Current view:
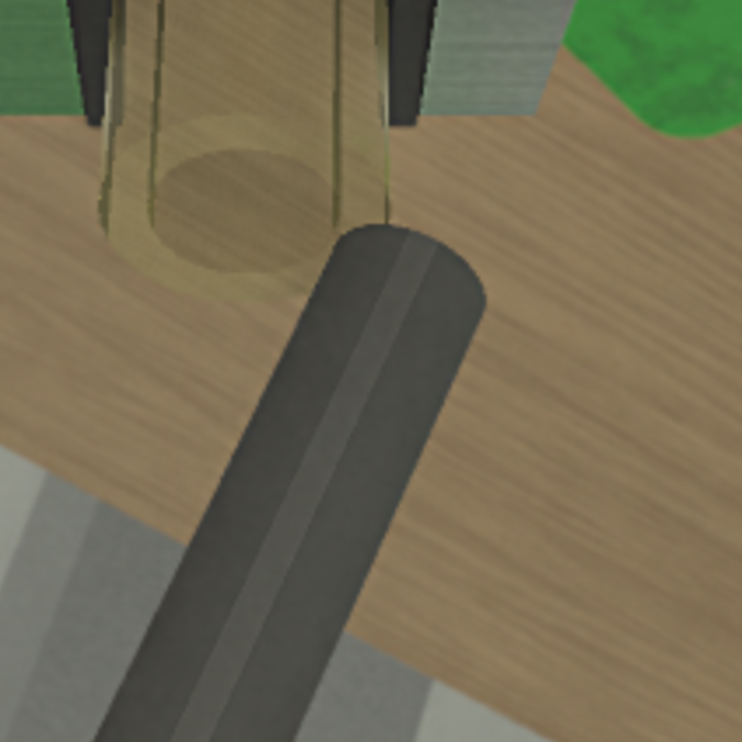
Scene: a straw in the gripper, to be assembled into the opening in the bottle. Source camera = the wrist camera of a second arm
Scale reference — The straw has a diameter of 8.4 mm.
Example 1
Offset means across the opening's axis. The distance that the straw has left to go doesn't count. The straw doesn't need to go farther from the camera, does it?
No, it doesn't.
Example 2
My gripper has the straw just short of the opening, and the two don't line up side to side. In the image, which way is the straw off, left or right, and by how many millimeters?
Right, 8.3 mm
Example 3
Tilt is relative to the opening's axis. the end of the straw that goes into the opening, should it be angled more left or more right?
left
